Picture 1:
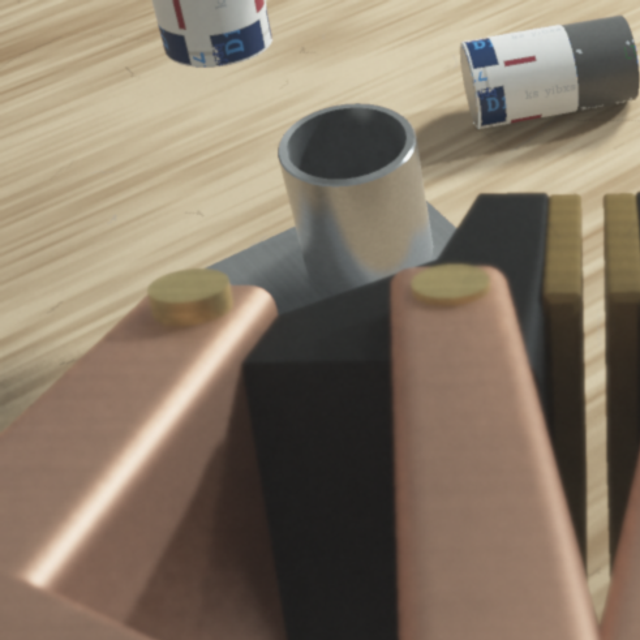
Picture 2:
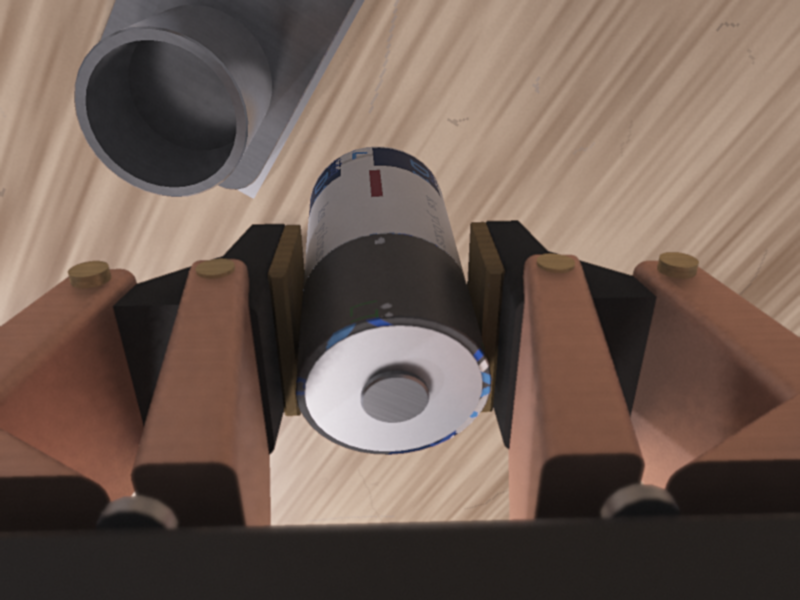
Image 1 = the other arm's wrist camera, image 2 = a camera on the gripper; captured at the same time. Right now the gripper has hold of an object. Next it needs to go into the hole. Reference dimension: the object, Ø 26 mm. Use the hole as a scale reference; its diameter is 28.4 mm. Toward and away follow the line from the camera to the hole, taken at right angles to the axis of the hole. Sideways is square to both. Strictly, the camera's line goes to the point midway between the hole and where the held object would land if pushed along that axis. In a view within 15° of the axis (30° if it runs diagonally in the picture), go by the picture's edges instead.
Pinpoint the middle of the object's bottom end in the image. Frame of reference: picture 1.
[219, 44]
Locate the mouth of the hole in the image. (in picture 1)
[346, 142]
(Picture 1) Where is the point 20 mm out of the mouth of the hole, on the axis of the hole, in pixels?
[332, 70]
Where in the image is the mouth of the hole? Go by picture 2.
[162, 118]
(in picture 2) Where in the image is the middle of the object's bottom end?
[376, 208]
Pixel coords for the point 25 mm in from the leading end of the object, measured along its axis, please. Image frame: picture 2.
[383, 283]
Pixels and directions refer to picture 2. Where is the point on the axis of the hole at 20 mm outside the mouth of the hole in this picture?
[127, 150]
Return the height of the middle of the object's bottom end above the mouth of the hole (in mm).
9.7
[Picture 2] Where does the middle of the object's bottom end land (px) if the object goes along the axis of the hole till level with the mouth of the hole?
[376, 189]
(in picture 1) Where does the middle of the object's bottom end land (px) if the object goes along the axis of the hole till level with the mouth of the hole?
[228, 78]
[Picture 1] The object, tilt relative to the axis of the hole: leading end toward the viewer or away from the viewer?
toward
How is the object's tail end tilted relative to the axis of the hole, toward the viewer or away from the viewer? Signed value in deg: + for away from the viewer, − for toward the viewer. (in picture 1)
6
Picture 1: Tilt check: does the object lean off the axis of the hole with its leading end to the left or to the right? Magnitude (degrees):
2° left
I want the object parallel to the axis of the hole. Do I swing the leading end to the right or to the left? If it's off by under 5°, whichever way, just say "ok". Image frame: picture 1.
ok
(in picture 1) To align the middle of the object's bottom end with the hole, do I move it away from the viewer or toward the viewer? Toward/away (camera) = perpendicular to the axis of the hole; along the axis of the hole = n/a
toward
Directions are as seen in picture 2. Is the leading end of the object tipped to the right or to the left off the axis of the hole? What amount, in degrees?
5° left
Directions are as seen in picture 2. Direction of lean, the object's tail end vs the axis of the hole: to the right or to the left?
right
